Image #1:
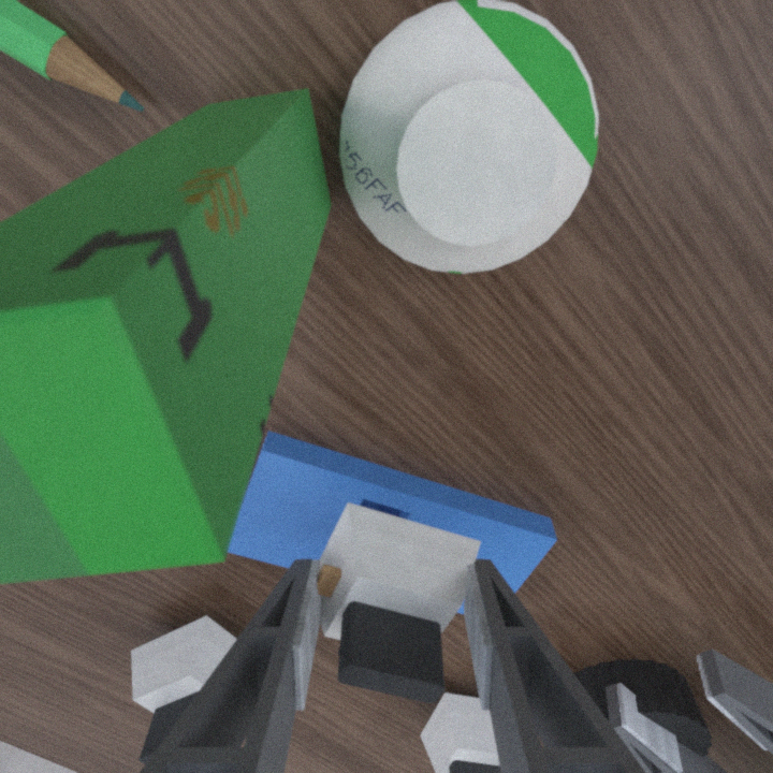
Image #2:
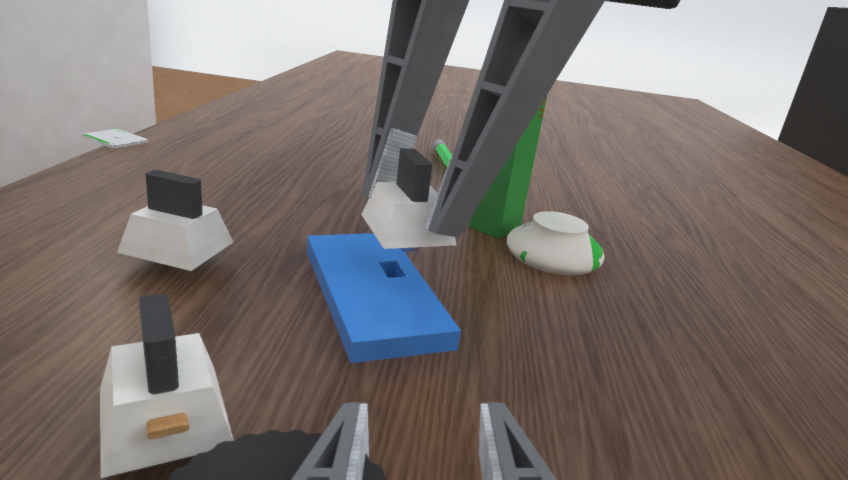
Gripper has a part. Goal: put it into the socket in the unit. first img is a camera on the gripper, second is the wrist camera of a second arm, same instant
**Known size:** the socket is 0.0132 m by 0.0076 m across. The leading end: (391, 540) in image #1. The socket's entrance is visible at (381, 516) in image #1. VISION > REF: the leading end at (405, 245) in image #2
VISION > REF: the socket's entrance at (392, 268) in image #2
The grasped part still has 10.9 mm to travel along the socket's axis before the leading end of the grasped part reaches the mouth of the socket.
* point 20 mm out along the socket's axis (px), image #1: (380, 579)
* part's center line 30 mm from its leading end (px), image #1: (391, 653)
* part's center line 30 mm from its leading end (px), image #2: (413, 173)
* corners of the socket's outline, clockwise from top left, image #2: (378, 261), (396, 260), (406, 276), (388, 277)
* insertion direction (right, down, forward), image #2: [-0.12, 0.91, 0.41]
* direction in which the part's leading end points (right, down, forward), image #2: [-0.12, 0.91, 0.41]
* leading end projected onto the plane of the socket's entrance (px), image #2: (402, 269)
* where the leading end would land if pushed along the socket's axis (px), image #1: (391, 508)

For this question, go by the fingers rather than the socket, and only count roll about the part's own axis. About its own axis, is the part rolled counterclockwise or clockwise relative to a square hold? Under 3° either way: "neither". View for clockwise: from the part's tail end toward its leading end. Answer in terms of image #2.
clockwise
